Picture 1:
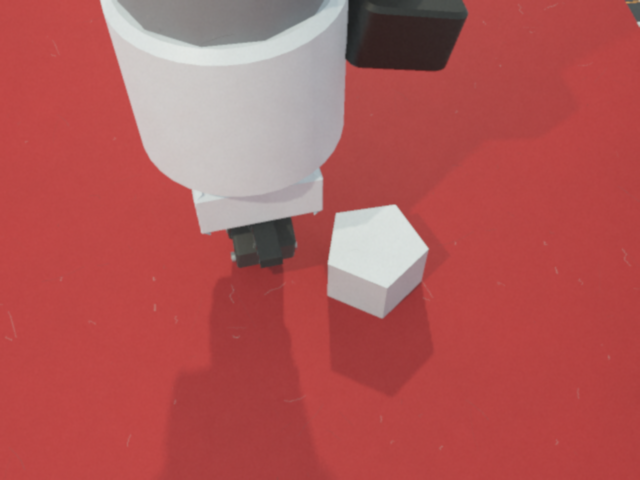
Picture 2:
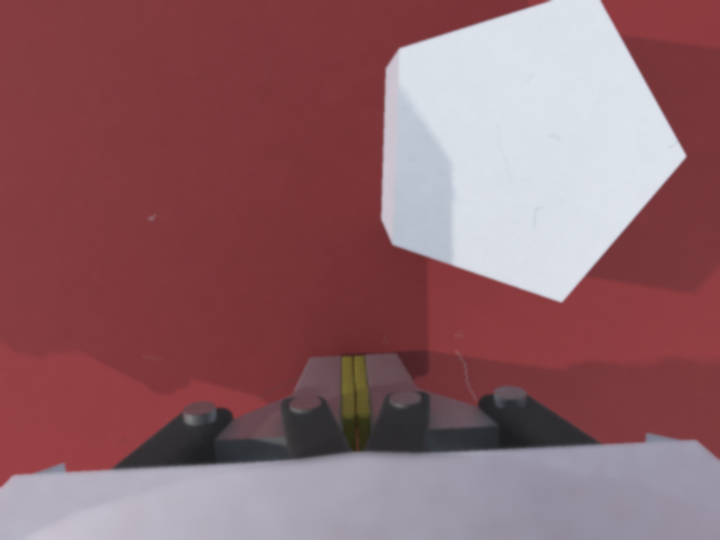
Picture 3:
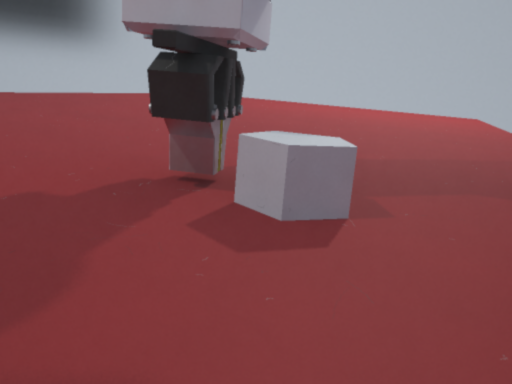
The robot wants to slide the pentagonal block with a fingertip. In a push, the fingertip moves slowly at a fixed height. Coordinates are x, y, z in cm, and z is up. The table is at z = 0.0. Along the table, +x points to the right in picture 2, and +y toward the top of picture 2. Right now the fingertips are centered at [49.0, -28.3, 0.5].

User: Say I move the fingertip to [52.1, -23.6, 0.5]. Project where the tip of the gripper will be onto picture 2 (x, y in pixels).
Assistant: [529, 153]

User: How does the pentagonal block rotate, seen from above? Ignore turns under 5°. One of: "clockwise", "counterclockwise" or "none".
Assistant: counterclockwise
